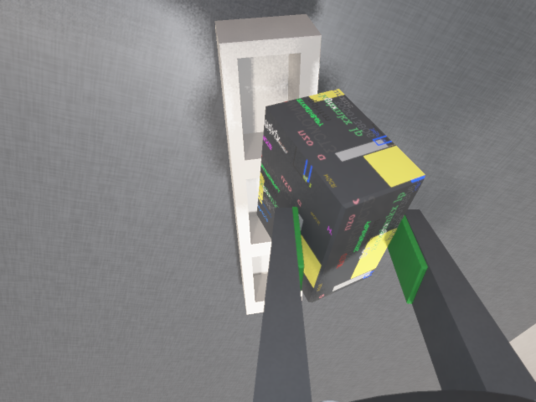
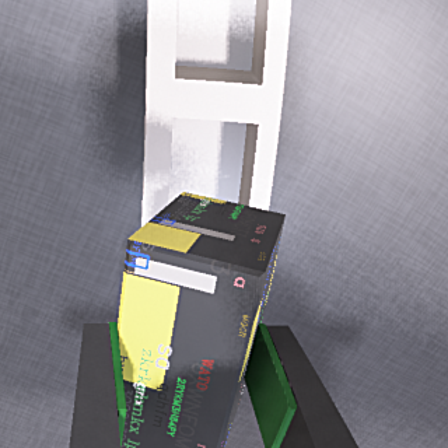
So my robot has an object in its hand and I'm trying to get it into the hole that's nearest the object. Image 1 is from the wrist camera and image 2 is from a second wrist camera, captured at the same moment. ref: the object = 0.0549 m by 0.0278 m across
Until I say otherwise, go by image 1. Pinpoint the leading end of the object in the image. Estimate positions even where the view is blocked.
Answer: (292, 156)
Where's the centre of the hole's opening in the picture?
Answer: (270, 111)
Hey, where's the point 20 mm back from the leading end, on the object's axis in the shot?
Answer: (319, 193)
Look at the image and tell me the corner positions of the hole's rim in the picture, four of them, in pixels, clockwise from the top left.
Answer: (237, 58), (300, 52), (296, 154), (244, 160)
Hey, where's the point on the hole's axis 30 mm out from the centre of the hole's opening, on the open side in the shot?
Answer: (281, 146)
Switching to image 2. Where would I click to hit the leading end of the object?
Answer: (217, 295)
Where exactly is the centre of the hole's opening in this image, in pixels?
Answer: (209, 197)
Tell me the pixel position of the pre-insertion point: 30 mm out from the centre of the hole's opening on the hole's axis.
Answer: (216, 236)
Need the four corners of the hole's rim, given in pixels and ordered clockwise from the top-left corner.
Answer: (173, 117), (258, 123), (240, 269), (164, 264)
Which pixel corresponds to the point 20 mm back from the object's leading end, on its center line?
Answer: (201, 325)
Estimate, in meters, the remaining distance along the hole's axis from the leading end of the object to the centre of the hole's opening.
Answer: 0.049 m
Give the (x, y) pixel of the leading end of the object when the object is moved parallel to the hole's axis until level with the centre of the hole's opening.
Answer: (207, 220)
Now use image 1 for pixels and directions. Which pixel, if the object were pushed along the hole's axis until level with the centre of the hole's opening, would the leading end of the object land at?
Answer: (270, 95)
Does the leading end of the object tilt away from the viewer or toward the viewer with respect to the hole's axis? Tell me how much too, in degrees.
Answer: Toward, 13°
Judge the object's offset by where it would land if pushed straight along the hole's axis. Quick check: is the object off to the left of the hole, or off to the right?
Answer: It's off to the right.
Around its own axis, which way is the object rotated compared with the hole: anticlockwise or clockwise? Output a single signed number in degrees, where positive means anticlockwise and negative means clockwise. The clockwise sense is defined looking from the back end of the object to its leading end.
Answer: -3
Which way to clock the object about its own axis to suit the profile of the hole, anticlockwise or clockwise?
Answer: Anticlockwise
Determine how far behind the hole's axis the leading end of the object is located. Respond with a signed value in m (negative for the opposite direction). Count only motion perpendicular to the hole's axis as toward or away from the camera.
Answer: -0.008
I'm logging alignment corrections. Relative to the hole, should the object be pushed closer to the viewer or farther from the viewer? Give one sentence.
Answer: It should be pushed farther from the viewer.
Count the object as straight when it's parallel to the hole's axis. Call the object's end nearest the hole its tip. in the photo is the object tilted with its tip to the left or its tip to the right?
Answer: left
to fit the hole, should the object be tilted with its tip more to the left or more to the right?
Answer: right
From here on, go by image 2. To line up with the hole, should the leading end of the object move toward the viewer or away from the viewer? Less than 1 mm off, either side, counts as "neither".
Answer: Toward
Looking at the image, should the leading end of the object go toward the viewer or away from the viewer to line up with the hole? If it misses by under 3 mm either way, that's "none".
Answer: Toward
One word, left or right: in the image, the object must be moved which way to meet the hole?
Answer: right
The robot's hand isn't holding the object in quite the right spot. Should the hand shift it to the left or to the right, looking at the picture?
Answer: It should shift it to the right.
